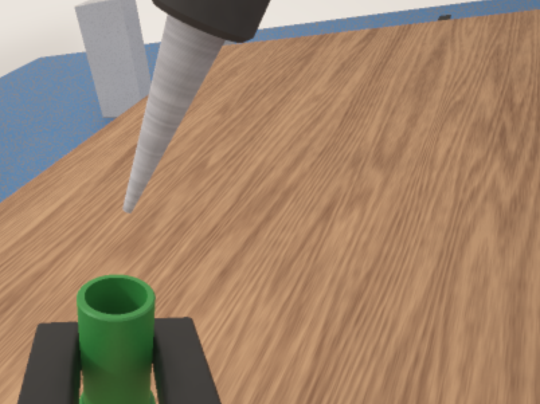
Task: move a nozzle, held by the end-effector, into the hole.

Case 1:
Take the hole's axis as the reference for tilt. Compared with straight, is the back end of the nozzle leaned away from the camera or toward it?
Toward the camera
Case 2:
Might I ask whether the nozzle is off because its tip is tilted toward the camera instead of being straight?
No
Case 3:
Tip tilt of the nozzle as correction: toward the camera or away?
As correction, the tip should be tilted 4° toward the camera.
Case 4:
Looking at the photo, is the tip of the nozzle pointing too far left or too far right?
It's pointing too far left.
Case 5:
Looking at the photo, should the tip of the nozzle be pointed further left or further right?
It should be pointed further right.
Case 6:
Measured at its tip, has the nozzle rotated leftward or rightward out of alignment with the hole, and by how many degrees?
Leftward, 18°
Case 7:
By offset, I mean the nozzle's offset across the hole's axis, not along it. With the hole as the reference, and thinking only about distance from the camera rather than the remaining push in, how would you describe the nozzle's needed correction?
Closer to the camera
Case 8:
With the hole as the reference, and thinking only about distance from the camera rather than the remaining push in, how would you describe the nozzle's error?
Further from the camera than the target
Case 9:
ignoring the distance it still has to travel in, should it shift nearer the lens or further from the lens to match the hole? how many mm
nearer the lens, 2 mm
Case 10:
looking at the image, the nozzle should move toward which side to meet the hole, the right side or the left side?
the left side
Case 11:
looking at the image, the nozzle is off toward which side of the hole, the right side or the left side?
the right side
